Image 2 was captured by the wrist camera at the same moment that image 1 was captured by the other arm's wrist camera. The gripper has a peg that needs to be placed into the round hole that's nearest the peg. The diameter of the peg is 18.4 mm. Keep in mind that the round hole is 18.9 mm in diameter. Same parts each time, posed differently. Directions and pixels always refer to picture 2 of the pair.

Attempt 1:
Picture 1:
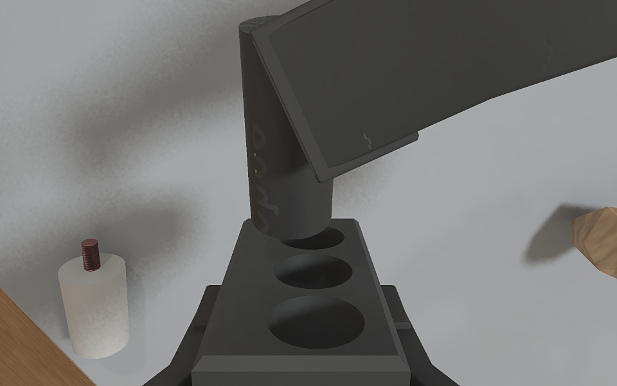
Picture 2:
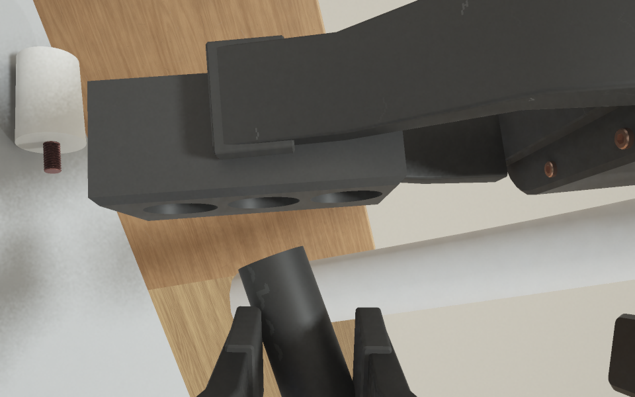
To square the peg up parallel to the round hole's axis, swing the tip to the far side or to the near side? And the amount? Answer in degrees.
Near side, 2 deg
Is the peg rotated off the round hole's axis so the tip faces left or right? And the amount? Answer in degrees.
Left, 16 deg
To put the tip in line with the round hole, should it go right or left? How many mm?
Left, 1 mm
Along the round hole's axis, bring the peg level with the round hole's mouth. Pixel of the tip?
x=267, y=205
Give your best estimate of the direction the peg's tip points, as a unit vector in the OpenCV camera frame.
[-0.35, -0.93, 0.14]

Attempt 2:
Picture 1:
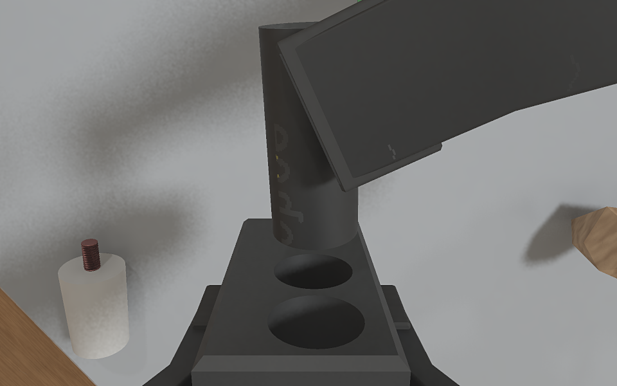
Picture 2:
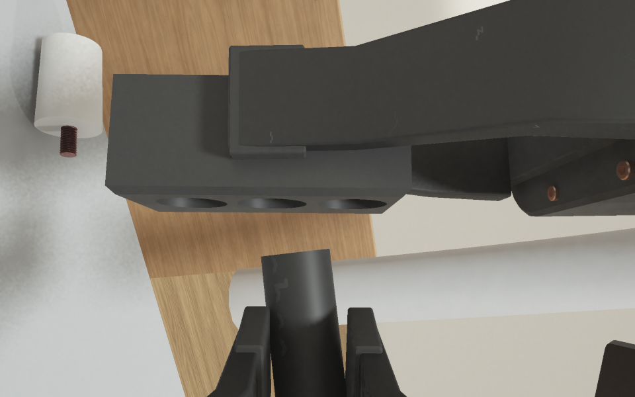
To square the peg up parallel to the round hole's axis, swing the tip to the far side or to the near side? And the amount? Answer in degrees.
Far side, 2 deg
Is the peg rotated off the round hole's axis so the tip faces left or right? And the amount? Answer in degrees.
Left, 7 deg
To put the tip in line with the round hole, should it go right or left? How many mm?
Left, 6 mm
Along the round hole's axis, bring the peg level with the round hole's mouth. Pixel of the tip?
x=296, y=203
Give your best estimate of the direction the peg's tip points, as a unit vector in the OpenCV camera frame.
[-0.11, -0.99, 0.11]
